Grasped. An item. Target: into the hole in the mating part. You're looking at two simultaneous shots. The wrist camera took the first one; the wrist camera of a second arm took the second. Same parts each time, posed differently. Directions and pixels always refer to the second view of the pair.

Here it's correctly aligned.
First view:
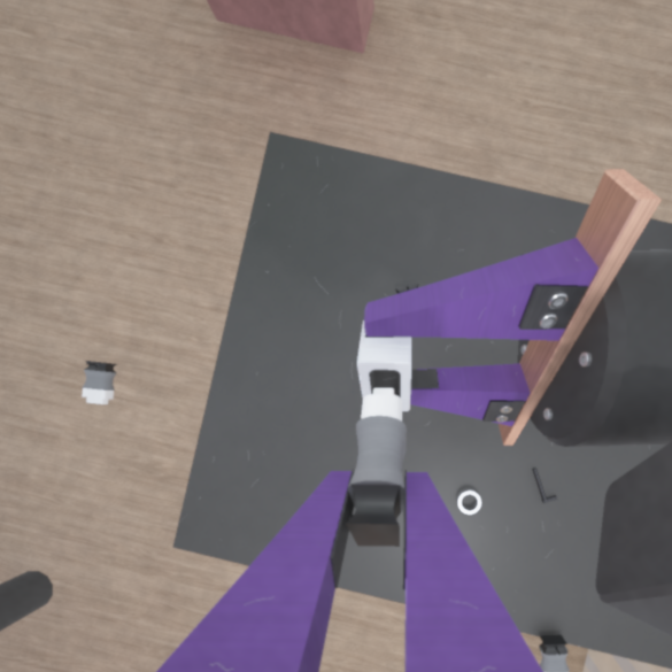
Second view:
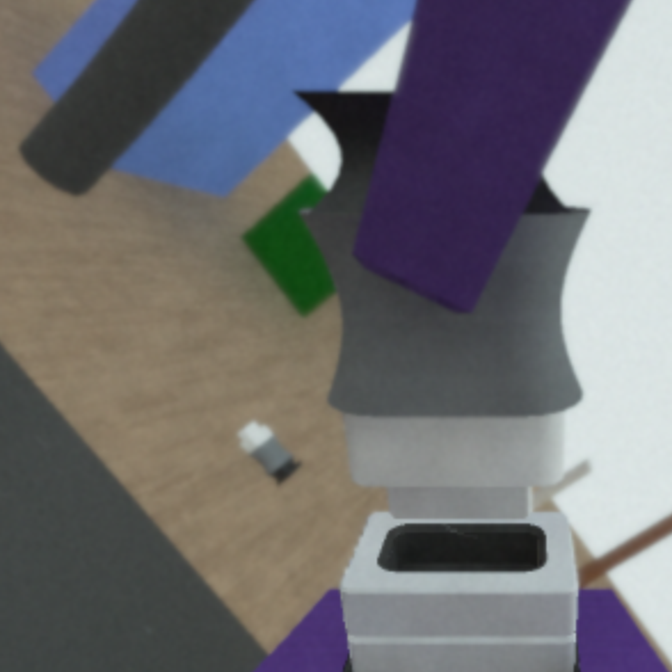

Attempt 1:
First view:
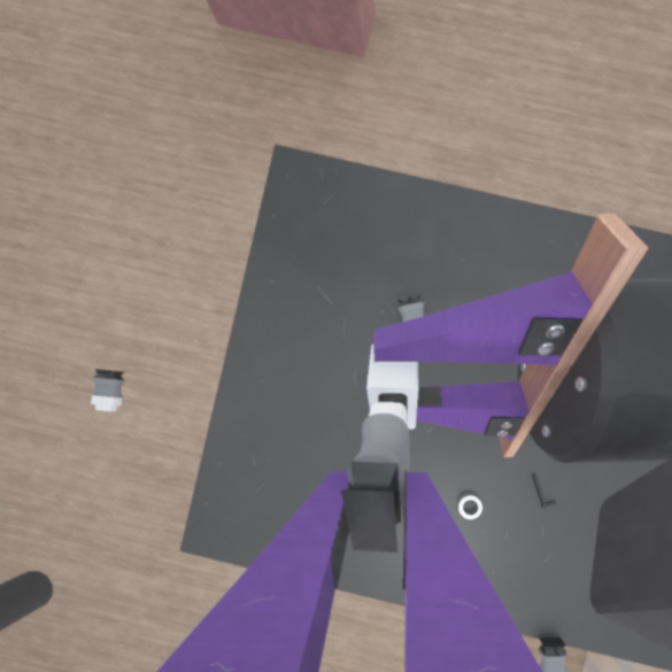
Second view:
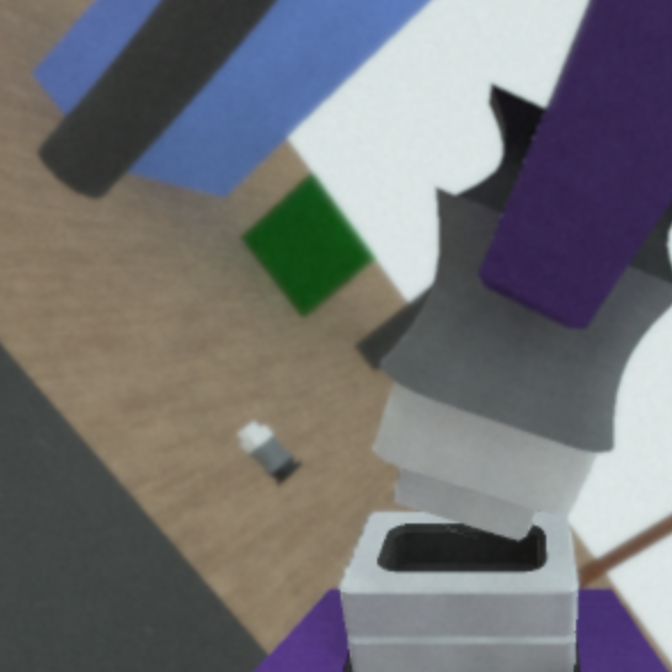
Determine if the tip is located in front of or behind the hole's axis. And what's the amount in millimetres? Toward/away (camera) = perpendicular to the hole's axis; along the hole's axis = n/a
0.2 mm behind
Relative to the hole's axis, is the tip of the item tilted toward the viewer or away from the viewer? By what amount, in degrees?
2° toward
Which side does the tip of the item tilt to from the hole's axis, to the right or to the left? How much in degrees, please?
21° left
